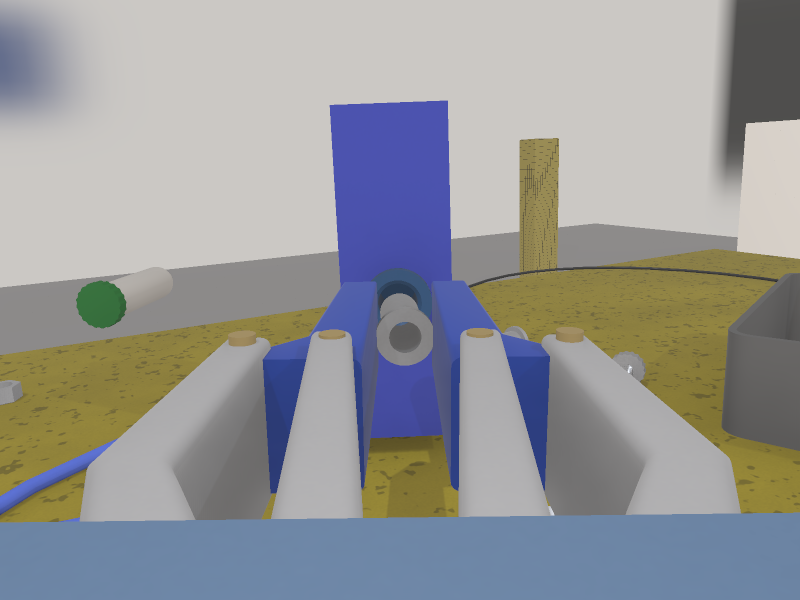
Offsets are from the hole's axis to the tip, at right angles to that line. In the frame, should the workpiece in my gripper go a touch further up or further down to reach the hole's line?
up

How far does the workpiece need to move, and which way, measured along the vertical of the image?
0.7 mm toward the top

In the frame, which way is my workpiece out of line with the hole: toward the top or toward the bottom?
bottom

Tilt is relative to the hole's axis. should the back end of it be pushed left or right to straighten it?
left

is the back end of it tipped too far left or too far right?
right
